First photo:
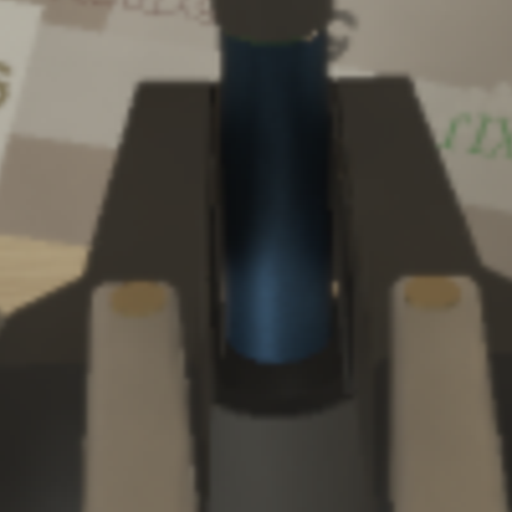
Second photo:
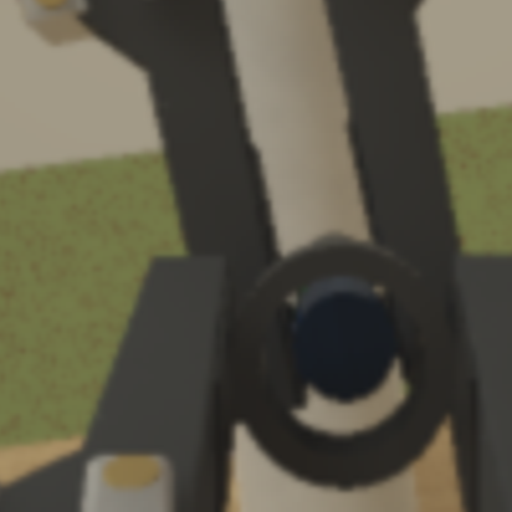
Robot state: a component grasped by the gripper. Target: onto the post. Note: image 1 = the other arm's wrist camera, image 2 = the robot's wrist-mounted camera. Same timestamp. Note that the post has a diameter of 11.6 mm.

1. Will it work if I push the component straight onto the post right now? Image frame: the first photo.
Yes. It's lined up and straight, so push it straight on.
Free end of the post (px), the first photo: (278, 327)
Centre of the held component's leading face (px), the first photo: (275, 344)
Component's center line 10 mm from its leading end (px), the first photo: (277, 433)
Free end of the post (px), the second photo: (344, 347)
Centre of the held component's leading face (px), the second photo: (341, 348)
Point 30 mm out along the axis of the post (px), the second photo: (349, 382)
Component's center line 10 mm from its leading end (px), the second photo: (342, 359)
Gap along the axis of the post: 2 mm
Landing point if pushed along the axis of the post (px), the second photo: (340, 346)
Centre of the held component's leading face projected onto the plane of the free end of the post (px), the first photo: (275, 328)
